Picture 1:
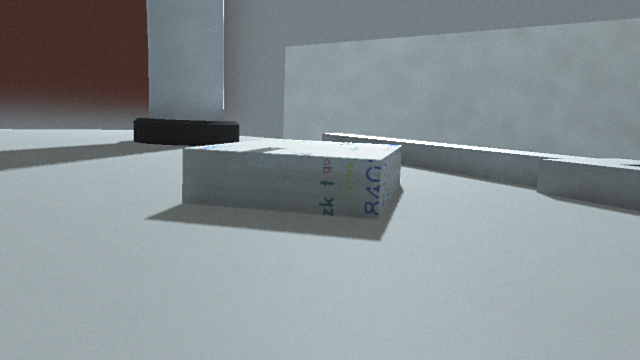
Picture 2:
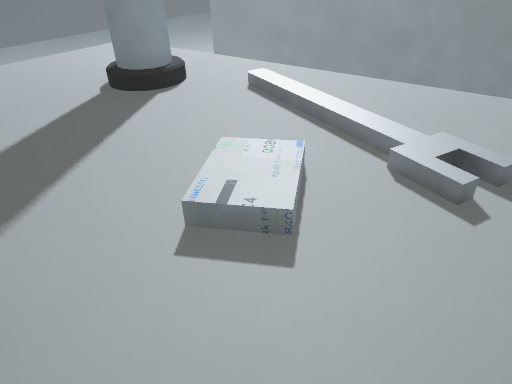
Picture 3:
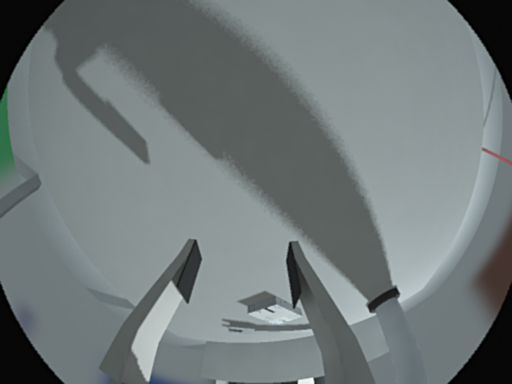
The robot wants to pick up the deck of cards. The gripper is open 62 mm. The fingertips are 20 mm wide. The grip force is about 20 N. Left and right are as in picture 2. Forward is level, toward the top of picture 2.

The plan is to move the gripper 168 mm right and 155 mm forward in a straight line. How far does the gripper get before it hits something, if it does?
All the way
